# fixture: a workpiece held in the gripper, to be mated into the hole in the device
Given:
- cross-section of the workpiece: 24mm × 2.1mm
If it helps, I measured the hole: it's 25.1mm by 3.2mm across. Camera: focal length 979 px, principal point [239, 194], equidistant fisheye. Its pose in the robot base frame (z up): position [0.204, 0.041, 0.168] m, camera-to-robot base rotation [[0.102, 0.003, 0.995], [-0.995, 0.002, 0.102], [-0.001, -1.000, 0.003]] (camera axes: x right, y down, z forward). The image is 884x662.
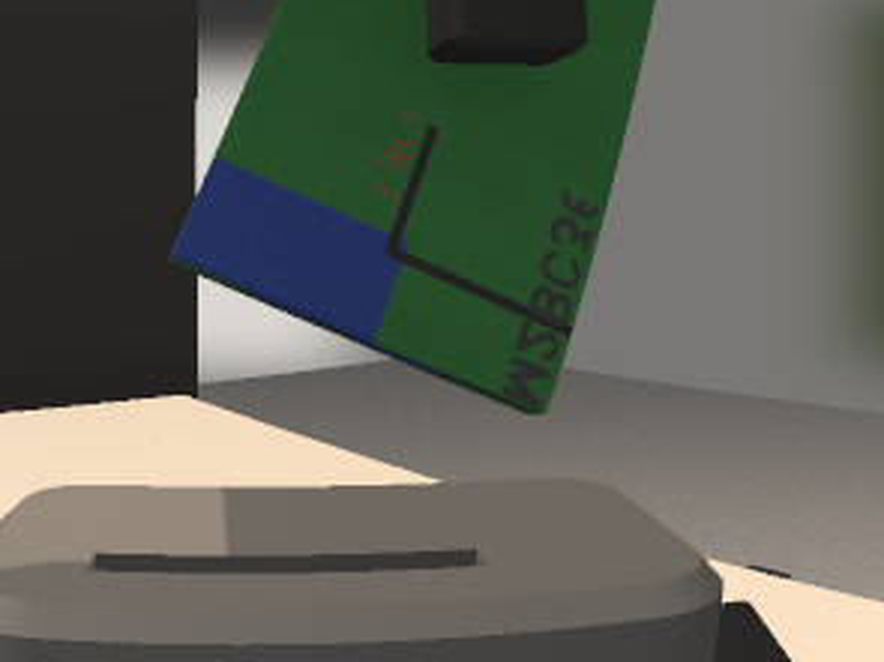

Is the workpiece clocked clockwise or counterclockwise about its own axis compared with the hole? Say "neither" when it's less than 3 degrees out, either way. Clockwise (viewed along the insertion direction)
Counterclockwise
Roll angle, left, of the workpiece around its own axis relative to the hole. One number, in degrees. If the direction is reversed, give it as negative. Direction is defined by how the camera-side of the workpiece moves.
-8
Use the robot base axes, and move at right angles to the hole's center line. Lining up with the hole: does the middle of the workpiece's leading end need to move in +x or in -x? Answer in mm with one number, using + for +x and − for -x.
3.4
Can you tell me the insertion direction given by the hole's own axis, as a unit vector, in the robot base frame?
[-0.01, 0.00, -1.00]
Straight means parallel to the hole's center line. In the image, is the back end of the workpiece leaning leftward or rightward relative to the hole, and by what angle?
Rightward, 20°
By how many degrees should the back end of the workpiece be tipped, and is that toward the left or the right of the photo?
20°, toward the left.
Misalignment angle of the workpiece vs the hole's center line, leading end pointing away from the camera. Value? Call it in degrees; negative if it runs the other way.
-20
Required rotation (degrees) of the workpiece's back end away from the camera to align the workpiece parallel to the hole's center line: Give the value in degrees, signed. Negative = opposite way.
-20
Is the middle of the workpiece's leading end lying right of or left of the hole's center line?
Right
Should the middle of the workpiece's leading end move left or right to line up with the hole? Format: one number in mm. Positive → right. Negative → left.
-4.3
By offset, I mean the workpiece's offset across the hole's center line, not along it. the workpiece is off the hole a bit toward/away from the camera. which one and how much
toward, 3.5 mm
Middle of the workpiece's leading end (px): [362, 342]
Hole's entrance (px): [288, 564]
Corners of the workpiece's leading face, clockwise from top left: [171, 255], [546, 415], [530, 416], [167, 262]
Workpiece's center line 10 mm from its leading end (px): [418, 188]
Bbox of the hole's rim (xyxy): [87, 548, 488, 570]
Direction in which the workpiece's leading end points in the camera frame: [-0.37, 0.88, -0.30]
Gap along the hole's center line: 14.9 mm
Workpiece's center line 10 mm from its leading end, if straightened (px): [363, 167]
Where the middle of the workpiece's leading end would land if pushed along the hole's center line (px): [357, 585]
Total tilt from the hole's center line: 28 degrees
